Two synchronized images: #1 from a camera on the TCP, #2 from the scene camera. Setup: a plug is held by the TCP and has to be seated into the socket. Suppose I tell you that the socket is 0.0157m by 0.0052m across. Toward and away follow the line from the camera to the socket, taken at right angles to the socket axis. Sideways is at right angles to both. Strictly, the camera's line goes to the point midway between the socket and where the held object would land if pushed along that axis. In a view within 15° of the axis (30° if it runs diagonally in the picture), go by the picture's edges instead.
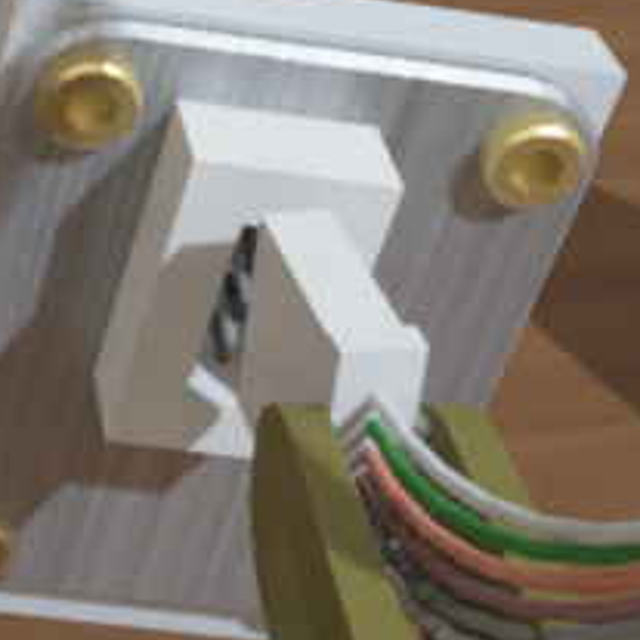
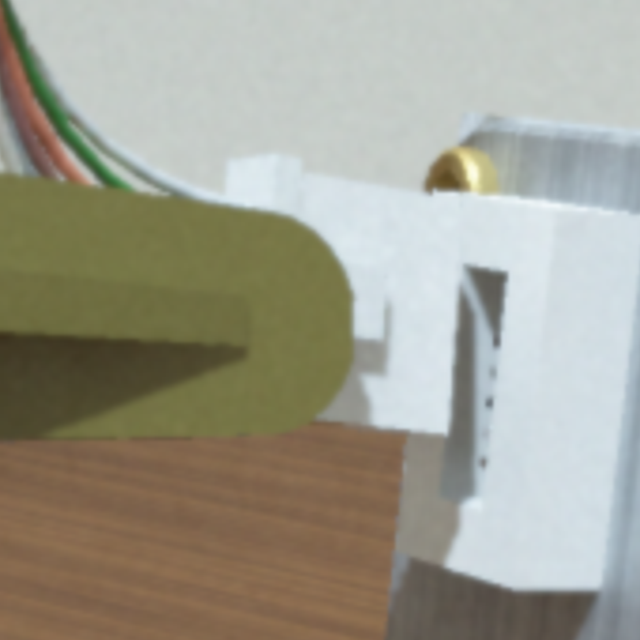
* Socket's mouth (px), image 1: [247, 320]
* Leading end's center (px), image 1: [280, 306]
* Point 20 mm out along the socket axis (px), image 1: [312, 537]
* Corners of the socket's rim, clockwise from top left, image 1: [242, 223], [318, 233], [252, 410], [181, 401]
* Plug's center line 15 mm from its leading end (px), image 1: [360, 458]
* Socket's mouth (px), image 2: [472, 386]
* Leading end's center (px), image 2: [436, 319]
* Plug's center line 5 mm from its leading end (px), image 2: [376, 311]
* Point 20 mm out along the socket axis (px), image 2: [212, 373]
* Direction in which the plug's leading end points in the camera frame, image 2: [0.78, 0.01, 0.63]
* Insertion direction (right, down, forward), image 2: [0.84, -0.04, 0.55]
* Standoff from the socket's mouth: 3.7 mm
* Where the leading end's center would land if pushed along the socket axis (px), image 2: [482, 322]
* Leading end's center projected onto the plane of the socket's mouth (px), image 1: [269, 271]
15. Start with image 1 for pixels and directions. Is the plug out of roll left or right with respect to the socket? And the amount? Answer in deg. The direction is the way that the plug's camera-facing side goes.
Left, 9°
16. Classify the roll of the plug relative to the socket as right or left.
Left
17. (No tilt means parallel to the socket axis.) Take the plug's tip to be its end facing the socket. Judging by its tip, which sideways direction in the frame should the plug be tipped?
Right
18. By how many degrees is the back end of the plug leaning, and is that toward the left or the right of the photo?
6°, toward the right.
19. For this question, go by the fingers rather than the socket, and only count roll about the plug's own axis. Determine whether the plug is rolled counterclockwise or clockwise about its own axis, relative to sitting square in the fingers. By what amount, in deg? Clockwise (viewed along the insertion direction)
0°
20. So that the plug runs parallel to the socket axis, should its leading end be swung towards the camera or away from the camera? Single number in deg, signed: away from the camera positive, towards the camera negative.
-1
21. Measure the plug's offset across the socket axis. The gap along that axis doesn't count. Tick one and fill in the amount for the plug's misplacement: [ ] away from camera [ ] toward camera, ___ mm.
Toward camera, 3.6 mm
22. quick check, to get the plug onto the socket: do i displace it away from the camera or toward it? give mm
away from the camera, 3.6 mm
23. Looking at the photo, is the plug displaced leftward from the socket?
No
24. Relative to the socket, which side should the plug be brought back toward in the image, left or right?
Left
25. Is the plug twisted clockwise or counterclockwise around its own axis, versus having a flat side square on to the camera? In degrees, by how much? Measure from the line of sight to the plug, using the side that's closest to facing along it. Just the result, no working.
Clockwise, 29°
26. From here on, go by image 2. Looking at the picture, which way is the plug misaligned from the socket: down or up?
Up
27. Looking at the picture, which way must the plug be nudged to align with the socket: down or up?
Down
